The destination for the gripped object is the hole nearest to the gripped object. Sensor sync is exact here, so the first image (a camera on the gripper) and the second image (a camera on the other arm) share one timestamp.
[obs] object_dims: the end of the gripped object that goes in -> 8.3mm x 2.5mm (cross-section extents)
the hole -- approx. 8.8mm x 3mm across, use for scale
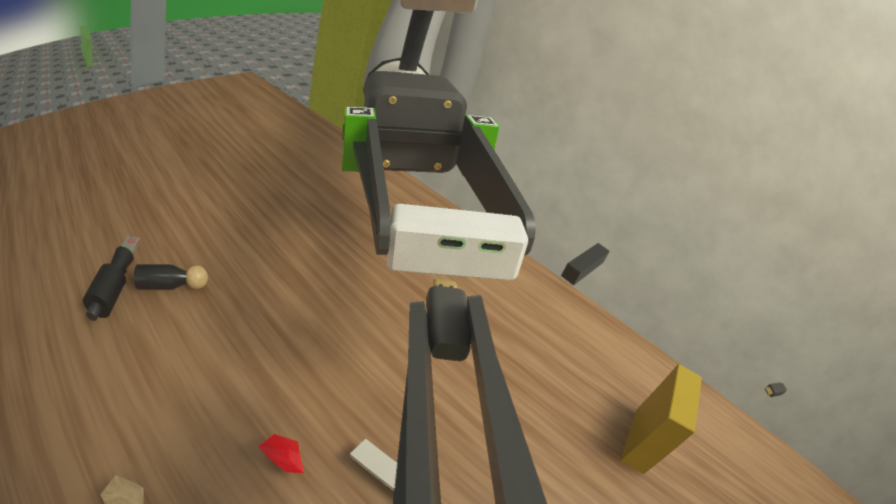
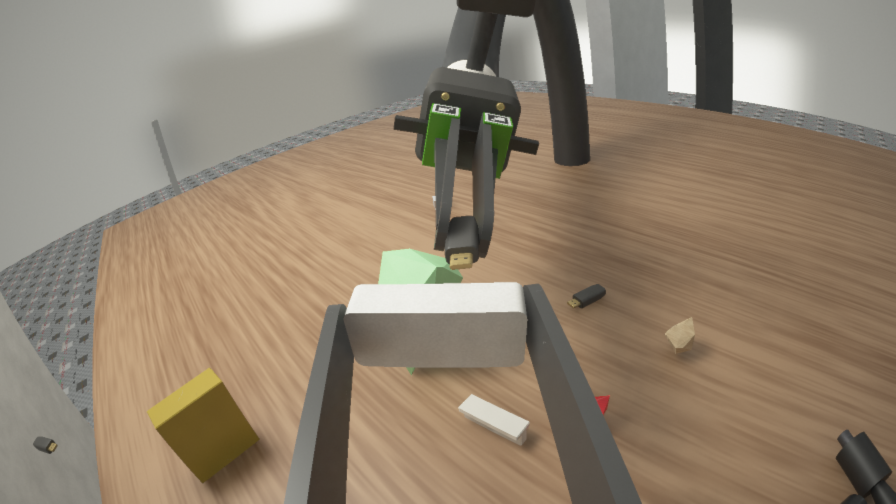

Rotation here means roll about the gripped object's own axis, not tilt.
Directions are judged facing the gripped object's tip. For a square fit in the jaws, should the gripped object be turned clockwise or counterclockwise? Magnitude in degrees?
18° clockwise
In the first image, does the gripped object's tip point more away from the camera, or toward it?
Away
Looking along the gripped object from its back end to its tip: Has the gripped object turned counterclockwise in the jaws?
No
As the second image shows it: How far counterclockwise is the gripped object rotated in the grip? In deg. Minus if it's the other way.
18
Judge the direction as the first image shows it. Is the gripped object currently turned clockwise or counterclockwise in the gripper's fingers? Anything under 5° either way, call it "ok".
Clockwise
